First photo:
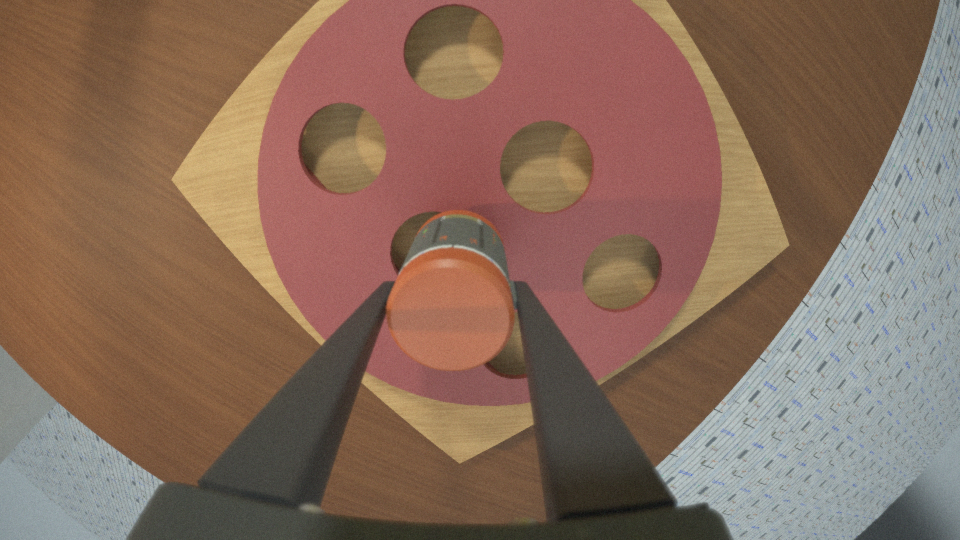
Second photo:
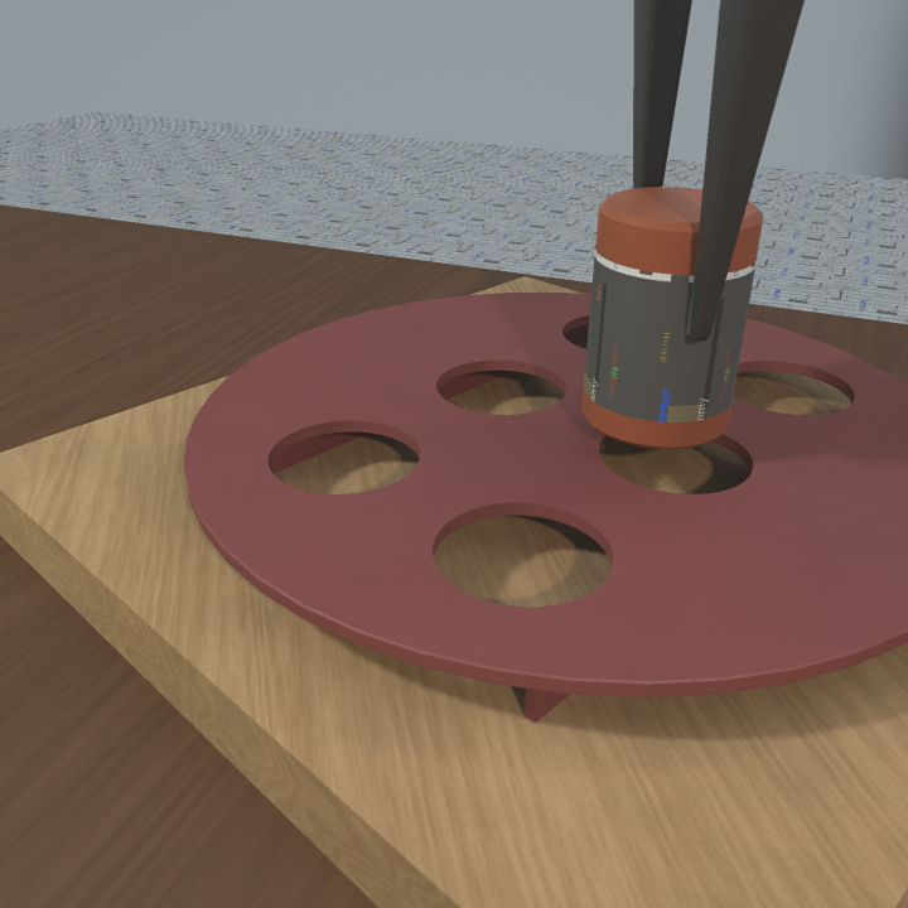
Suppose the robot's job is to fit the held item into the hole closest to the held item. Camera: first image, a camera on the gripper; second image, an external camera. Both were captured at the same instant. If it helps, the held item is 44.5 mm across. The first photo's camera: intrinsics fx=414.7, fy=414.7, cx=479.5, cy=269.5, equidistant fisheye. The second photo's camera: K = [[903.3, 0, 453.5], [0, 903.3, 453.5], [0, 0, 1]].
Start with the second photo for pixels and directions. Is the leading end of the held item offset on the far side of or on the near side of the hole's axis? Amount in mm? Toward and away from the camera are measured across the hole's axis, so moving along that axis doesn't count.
10.4 mm to the far side

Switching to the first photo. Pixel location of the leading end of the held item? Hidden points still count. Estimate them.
(458, 253)

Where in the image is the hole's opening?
(434, 255)

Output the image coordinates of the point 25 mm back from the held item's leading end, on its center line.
(455, 274)

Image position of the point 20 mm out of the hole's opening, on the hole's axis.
(430, 270)

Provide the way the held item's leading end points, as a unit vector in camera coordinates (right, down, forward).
[0.00, -0.39, 0.92]

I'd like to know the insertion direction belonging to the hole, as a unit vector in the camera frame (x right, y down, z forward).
[0.00, -0.39, 0.92]

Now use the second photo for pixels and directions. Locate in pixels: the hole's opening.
(675, 454)

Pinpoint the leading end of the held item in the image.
(653, 418)

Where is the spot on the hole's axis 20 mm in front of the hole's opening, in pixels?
(683, 394)

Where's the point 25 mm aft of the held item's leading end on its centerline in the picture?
(663, 342)

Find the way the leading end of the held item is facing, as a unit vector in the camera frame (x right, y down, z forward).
[-0.01, 0.87, 0.48]

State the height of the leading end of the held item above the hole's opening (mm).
6.3

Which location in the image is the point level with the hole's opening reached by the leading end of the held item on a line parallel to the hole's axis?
(651, 436)

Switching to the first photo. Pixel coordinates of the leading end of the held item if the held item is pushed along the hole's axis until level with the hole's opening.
(459, 248)
